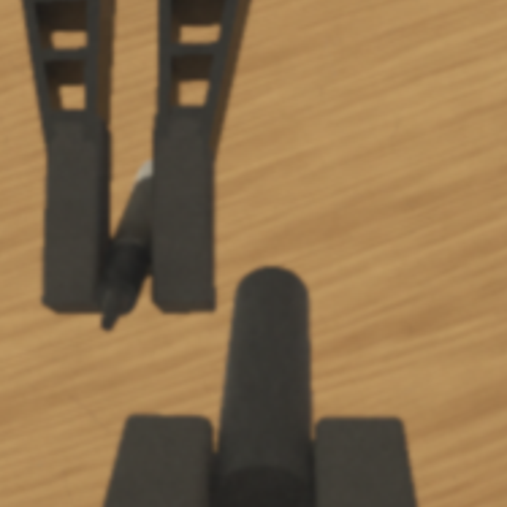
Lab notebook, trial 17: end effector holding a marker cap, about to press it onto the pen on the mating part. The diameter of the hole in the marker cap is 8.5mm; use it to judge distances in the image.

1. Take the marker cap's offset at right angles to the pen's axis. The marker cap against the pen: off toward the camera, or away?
toward the camera
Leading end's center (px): (271, 298)
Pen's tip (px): (107, 325)
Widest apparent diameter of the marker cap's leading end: 76 px
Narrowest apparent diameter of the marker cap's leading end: 67 px
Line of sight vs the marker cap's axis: 27°
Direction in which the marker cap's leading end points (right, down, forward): [-0.01, -0.26, 0.96]
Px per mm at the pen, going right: 6.7
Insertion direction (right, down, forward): [-0.01, -0.26, 0.96]
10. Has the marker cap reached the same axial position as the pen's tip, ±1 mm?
Yes
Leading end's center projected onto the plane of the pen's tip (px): (271, 298)
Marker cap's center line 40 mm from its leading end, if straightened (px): (264, 458)
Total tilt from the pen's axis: 0°
